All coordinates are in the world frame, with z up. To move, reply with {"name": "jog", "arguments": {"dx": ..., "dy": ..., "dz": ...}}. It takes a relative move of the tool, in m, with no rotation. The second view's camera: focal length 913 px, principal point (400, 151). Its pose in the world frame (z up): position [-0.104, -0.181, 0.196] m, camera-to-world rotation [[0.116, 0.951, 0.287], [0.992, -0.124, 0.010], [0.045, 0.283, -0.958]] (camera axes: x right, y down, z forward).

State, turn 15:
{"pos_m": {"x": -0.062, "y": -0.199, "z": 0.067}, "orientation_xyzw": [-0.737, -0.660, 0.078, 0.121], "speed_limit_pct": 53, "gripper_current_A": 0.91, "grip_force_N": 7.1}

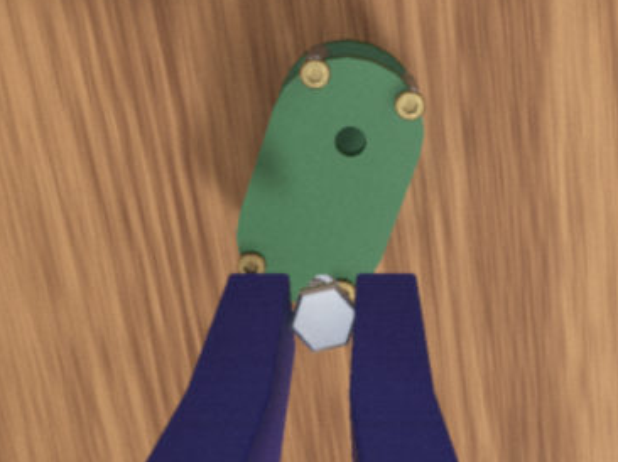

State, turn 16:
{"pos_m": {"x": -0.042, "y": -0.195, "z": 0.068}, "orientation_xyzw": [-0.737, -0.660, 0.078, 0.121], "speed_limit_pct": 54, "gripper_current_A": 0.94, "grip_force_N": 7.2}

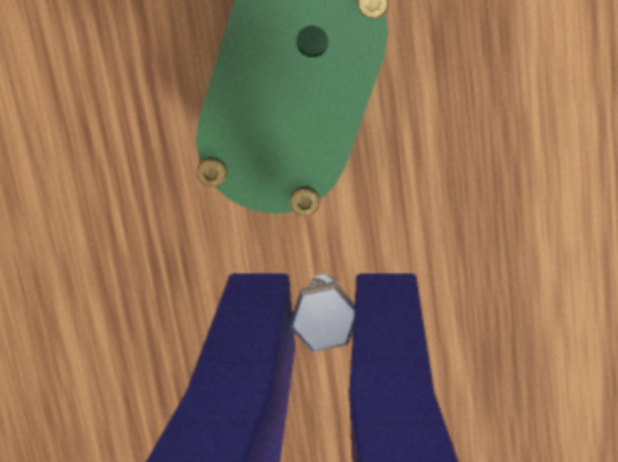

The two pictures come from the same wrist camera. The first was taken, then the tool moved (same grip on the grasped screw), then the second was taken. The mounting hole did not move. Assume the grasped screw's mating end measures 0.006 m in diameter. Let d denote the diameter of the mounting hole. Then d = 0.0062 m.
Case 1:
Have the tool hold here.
{"name": "jog", "arguments": {"dx": 0.000, "dy": 0.000, "dz": 0.000}}
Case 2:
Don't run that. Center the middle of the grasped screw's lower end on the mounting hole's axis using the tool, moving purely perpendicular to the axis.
{"name": "jog", "arguments": {"dx": -0.042, "dy": 0.003, "dz": 0.000}}
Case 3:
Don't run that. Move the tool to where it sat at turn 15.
{"name": "jog", "arguments": {"dx": -0.020, "dy": -0.004, "dz": -0.001}}
